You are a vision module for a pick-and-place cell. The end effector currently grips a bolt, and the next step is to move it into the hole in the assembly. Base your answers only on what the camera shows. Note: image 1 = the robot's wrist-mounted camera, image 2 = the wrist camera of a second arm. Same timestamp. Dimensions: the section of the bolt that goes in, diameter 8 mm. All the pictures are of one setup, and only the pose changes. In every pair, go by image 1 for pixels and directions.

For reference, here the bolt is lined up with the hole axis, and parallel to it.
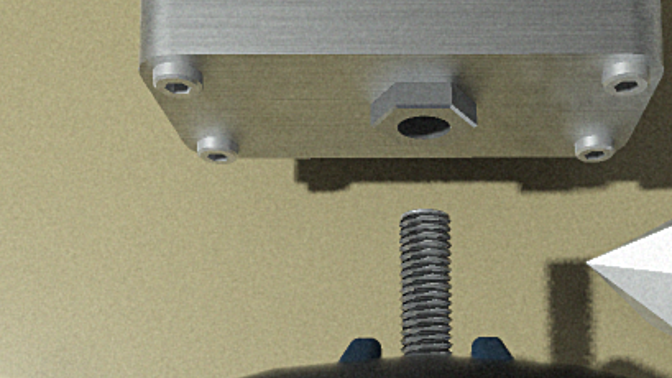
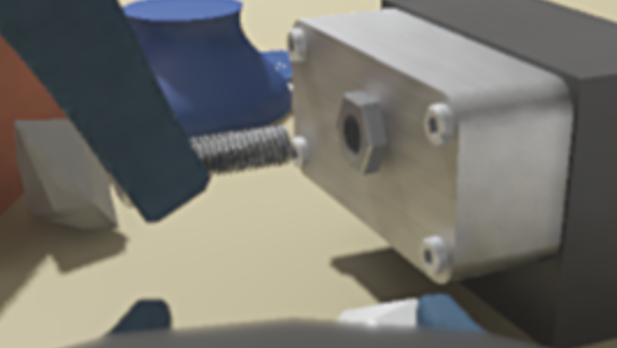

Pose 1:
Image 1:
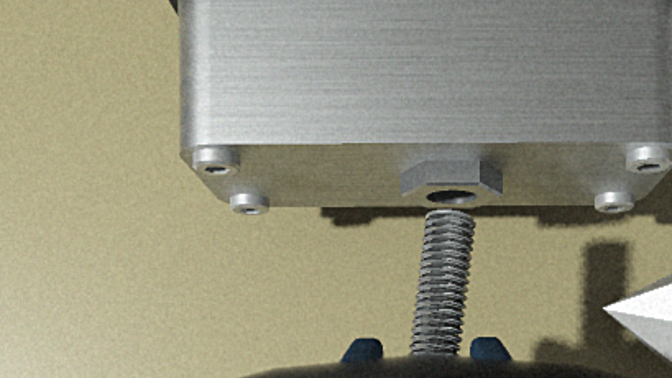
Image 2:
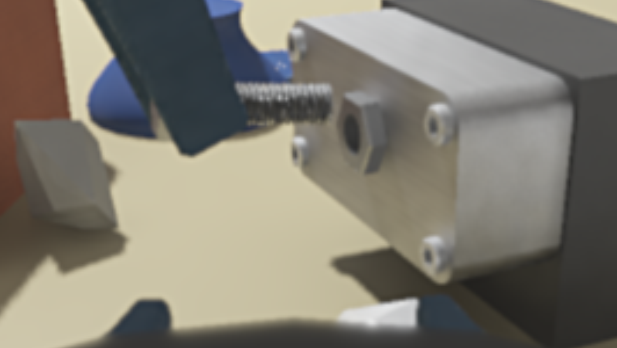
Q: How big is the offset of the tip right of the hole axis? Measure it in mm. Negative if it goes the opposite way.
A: -0.2

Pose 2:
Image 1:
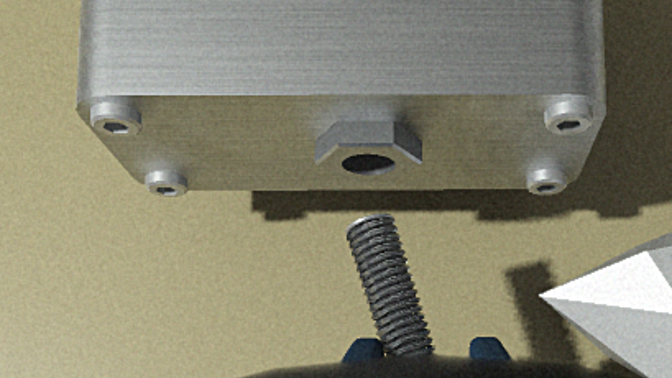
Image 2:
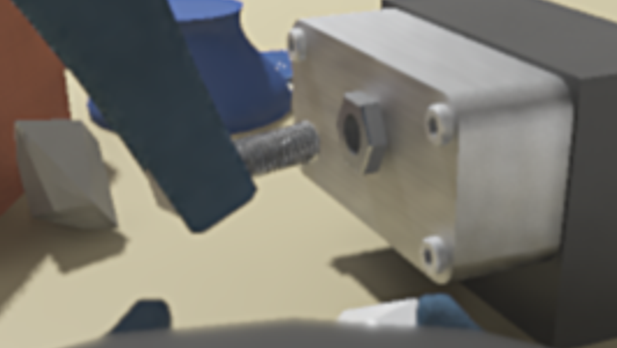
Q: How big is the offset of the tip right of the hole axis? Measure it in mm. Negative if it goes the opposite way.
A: 0.0

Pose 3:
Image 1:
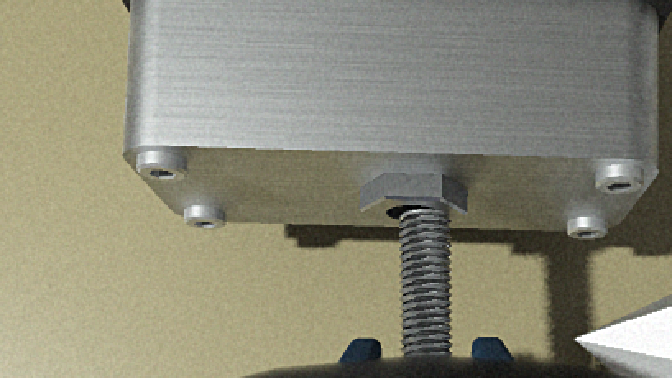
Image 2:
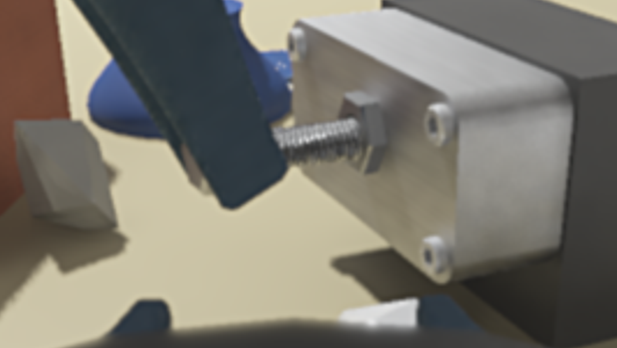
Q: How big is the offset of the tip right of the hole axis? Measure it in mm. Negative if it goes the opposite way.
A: 1.8
